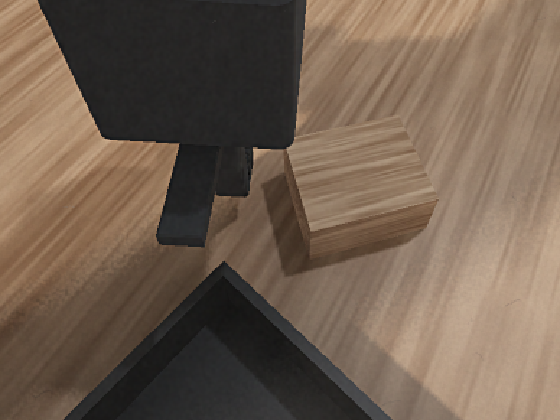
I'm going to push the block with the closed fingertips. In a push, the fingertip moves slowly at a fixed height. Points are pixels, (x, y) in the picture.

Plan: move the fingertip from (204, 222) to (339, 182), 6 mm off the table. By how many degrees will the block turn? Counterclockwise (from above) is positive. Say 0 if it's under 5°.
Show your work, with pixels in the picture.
In the picture, it goes mostly right.
The center of mass is at (355, 184). Projected to the push's height, it's at (354, 192).
The push's line passes above the center of mass.
Pushing right, above the center of mass, turns it clockwise.
Answer: -20
